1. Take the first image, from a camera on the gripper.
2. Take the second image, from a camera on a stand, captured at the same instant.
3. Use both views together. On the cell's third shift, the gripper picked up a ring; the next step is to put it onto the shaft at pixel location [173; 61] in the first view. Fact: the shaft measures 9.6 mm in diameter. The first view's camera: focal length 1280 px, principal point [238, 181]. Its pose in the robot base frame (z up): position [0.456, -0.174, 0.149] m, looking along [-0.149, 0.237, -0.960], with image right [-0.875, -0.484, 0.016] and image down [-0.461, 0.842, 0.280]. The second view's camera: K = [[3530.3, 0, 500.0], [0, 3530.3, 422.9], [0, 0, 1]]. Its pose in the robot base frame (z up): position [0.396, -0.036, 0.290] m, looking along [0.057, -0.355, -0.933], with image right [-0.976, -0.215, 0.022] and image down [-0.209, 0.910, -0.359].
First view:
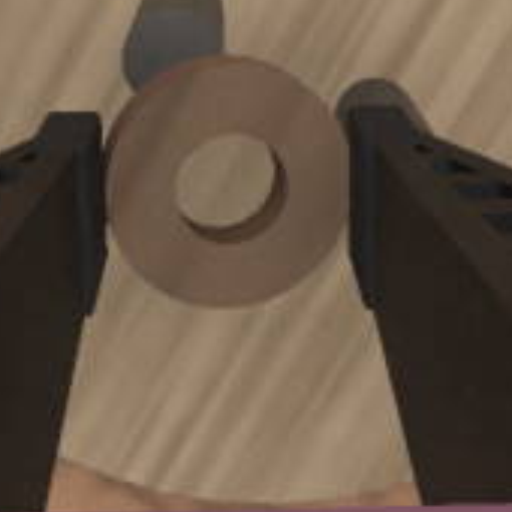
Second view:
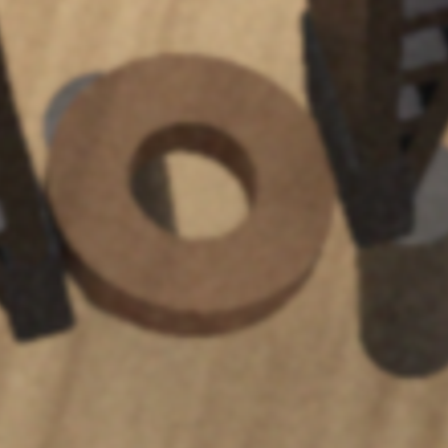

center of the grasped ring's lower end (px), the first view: [220, 174]
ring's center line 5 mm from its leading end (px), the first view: [231, 189]
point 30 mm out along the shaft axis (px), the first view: [158, 141]
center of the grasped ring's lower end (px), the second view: [184, 210]
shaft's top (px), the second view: [101, 124]
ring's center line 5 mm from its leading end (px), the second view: [192, 181]
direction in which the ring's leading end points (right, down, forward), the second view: [-0.21, 0.40, 0.89]
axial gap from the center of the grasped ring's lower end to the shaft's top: 2.3 mm
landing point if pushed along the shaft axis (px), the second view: [186, 222]
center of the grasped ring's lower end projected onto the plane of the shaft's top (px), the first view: [220, 167]
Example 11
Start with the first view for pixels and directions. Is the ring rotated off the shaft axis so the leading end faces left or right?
left
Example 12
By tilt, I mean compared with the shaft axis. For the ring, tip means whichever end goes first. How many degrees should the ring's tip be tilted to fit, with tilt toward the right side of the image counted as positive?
11°
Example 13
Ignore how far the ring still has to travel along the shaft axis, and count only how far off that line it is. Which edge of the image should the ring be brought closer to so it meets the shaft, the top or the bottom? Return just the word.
top
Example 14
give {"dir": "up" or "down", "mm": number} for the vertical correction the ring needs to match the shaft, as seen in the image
{"dir": "up", "mm": 10.3}
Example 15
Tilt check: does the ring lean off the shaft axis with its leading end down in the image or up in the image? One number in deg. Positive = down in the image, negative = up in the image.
0
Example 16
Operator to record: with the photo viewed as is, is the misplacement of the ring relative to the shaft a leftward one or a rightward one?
Rightward
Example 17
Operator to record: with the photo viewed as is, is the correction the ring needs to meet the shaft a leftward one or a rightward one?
Leftward
